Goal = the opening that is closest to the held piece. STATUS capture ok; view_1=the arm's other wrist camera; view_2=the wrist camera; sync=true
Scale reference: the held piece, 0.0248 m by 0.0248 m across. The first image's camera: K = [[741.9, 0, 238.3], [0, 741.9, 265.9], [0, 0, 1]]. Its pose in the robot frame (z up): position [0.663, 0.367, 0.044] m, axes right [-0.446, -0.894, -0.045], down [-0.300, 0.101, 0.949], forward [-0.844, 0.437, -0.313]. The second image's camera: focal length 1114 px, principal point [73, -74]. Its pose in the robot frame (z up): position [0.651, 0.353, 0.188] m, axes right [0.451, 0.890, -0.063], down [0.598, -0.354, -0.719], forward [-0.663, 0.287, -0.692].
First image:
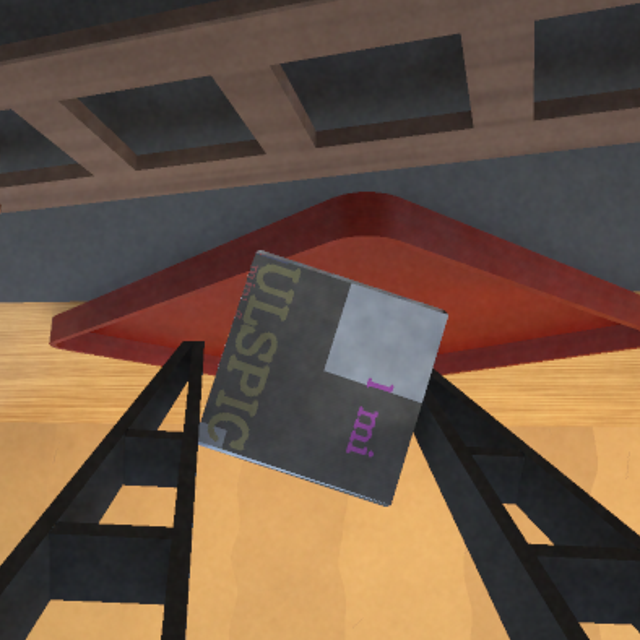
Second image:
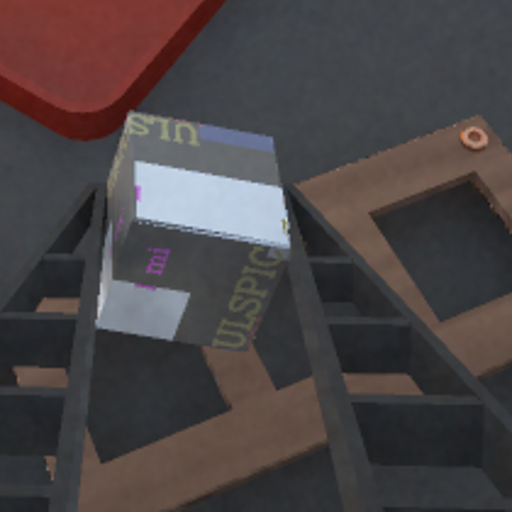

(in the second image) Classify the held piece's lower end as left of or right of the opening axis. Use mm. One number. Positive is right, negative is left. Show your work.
Leading end at [167, 281], opening at [139, 371]
Gap along the axis ≈ 28.5 mm
Pushed straight in, it lands at [168, 357]
Its miss has a component of 29.0 px right
Scale that way ≈ 5.39 px/mm
Offset = 29.0 / 5.39 = 5.4 mm
So: 5.4
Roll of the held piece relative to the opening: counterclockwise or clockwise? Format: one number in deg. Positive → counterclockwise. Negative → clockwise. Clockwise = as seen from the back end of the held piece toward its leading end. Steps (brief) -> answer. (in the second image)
Across its leading end, its midline runs from [98, 269] to [236, 293]
Matched to the opening, that would run from [104, 292] to [228, 270]
So it's rolled about 23° clockwise
So: -23
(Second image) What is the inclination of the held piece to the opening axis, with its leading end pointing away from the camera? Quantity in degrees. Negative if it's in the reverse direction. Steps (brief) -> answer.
Leading end at [167, 281]
20 mm back along its center line: [199, 196]
If it were straight, that would be at [167, 217]
The difference has a component of 24.6 px away from the camera
At about 5.54 px/mm, that's 24.6 / 5.54 = 4.4 mm
Its back end leans asin(4.4 / 20) = 13° that way, so its leading end points toward the camera
So: -13
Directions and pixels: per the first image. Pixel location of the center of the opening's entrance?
[377, 98]
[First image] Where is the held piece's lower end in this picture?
[338, 286]
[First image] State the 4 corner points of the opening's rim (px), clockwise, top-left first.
[269, 65], [460, 33], [473, 128], [315, 148]
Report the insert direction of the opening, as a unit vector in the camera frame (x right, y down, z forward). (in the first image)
[0.05, -0.95, 0.31]
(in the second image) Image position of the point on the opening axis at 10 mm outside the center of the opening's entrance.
[138, 346]
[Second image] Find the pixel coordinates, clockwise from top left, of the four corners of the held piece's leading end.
[99, 216], [229, 240], [243, 352], [97, 327]
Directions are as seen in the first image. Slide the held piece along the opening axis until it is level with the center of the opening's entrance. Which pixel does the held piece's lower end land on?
[339, 105]
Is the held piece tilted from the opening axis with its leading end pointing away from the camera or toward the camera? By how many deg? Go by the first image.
Toward, 10°
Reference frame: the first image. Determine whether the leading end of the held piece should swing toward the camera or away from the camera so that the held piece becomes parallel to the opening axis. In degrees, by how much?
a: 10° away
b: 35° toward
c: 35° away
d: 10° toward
a
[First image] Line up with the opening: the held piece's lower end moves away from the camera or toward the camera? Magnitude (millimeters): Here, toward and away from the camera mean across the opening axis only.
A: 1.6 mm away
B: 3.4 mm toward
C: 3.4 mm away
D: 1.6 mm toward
D
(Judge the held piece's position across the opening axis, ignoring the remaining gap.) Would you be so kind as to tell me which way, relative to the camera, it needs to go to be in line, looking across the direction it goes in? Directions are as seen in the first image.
Toward the camera
